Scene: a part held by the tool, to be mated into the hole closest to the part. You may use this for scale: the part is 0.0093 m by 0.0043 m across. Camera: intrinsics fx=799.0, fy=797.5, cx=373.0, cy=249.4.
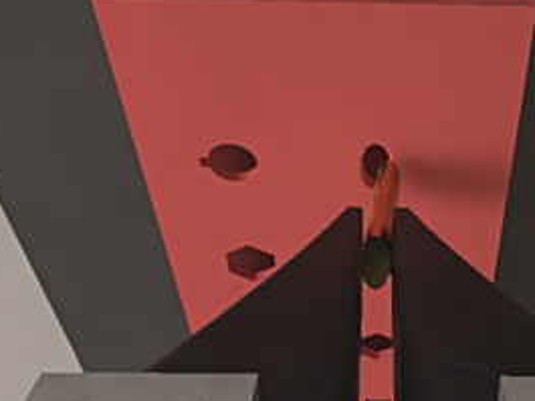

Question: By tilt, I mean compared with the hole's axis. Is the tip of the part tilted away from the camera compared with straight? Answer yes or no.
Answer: yes
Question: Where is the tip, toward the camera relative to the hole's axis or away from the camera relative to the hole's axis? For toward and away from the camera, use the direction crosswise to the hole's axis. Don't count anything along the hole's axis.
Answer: Away
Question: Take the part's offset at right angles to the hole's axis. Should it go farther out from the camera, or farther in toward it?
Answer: Farther in toward the camera, 1.2 mm.
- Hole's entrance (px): (376, 167)
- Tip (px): (388, 183)
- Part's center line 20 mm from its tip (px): (380, 231)
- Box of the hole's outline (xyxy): [361, 146, 390, 187]
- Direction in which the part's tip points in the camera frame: [0.08, -0.46, 0.88]
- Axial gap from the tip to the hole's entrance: 2.7 mm
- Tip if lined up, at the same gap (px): (375, 177)
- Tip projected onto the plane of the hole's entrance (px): (389, 173)
